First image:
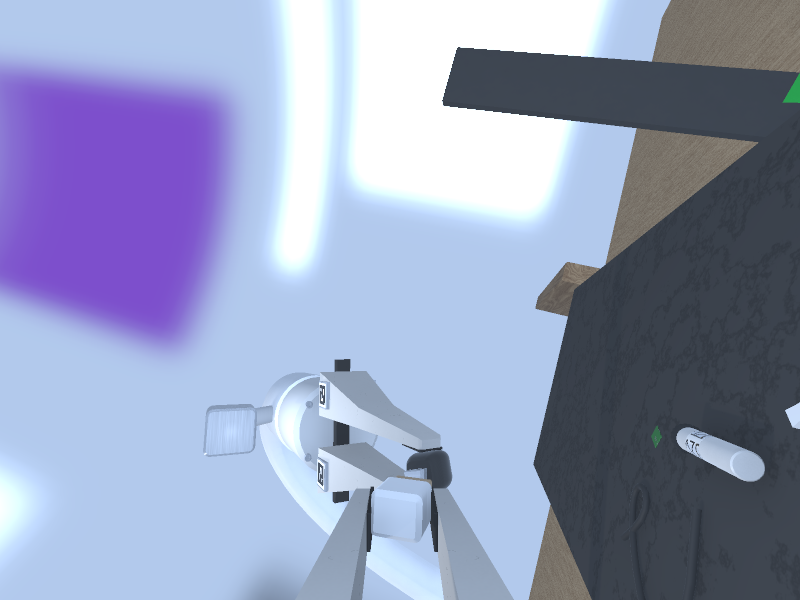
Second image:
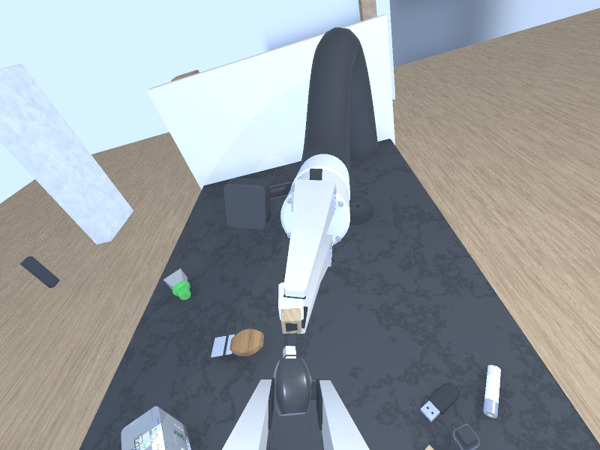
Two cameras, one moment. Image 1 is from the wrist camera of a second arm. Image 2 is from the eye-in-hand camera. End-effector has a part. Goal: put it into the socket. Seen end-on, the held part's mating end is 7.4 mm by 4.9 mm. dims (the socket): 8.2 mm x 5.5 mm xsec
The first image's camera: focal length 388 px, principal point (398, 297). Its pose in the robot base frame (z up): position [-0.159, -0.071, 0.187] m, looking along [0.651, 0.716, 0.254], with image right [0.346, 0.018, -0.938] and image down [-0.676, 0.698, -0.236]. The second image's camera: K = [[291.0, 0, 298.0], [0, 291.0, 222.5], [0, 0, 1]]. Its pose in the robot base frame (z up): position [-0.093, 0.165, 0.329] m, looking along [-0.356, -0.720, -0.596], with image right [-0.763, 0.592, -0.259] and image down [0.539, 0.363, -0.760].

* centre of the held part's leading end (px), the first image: (412, 478)
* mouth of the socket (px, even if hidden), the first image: (413, 492)
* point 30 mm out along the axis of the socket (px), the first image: (430, 471)
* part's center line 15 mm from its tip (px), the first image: (428, 471)
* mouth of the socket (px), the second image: (291, 327)
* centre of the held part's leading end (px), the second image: (289, 347)
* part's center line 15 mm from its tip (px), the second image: (291, 383)
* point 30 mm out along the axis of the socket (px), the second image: (292, 390)
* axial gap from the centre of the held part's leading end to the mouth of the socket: 12.3 mm
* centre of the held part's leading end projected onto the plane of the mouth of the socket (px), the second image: (288, 324)
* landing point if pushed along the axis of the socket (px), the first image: (404, 487)

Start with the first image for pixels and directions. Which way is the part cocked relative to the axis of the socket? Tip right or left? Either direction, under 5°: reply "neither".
left

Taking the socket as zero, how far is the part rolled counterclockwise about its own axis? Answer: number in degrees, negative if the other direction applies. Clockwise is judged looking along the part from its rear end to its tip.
-13

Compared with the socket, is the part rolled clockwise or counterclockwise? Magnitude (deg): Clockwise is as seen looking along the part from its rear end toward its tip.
clockwise, 13°

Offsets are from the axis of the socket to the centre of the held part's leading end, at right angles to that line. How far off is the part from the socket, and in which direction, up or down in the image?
1.5 mm up

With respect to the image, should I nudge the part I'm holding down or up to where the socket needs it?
down

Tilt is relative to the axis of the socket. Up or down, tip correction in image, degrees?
Down 3°
